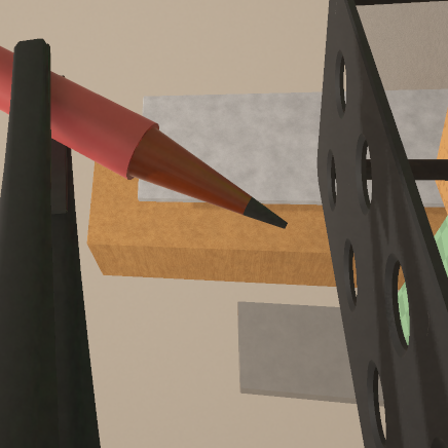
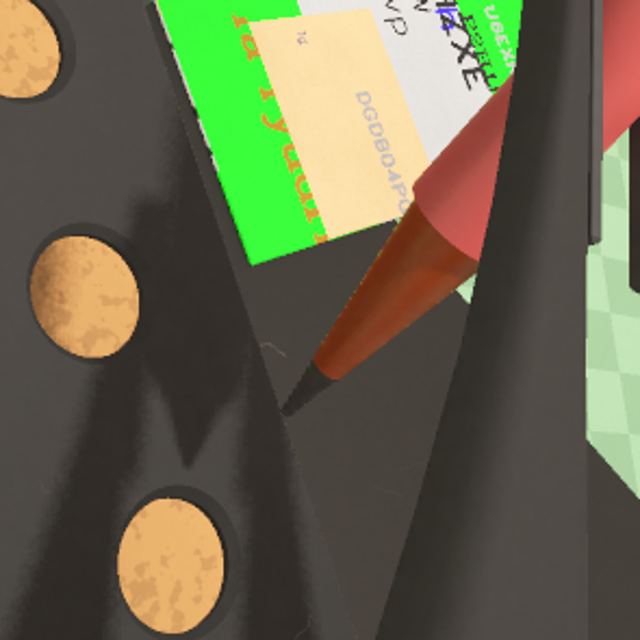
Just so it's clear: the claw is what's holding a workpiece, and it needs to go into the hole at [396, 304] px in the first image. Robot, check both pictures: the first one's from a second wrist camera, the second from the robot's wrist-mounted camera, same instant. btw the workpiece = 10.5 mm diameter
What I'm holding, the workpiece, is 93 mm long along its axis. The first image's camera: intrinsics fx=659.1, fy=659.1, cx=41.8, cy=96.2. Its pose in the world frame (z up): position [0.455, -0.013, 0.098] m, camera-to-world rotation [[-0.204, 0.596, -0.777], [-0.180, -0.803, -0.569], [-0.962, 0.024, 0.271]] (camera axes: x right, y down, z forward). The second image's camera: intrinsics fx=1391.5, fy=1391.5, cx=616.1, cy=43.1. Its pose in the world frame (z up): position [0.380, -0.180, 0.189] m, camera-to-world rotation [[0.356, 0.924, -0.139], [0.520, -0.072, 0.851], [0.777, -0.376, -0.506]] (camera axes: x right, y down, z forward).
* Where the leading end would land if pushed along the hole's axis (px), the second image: [191, 447]
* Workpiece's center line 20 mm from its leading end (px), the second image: [425, 258]
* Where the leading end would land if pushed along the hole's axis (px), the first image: [386, 228]
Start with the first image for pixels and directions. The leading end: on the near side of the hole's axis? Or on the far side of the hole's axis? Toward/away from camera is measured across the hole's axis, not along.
Far side
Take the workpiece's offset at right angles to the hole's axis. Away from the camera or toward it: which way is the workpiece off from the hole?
away
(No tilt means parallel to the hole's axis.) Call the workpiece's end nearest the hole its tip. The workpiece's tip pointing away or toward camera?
toward
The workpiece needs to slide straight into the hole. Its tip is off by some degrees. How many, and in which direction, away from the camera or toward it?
5 degrees, toward the camera.
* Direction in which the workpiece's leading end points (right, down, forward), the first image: [0.81, 0.42, -0.42]
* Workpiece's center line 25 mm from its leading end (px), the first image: [141, 150]
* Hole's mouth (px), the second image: [180, 562]
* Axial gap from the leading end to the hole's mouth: 13.7 mm
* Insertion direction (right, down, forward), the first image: [0.96, -0.02, -0.27]
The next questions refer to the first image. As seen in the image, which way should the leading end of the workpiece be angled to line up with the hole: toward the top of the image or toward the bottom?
top
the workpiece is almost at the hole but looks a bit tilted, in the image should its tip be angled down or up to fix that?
its tip should be angled up.
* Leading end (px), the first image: [286, 226]
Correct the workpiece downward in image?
Yes
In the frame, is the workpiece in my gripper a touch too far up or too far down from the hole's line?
up
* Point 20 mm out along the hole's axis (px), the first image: [244, 295]
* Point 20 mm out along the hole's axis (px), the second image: [326, 517]
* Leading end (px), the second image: [285, 412]
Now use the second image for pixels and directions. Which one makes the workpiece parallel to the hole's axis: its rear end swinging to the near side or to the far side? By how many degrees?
13° to the near side
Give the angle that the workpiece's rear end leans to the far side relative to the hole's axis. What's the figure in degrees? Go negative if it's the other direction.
13
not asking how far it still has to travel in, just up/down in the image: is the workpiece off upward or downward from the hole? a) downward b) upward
b
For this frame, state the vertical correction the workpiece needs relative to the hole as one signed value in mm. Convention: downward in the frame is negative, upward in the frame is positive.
-9.6 mm
